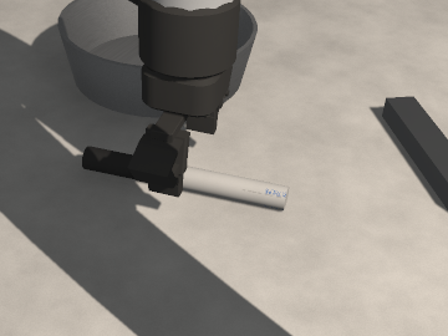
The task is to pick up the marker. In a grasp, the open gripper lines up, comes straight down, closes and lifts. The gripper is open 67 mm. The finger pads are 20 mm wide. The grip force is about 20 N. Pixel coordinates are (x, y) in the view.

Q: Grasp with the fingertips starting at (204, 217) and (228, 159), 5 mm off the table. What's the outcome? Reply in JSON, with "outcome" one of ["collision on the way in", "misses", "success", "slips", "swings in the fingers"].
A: {"outcome": "success"}
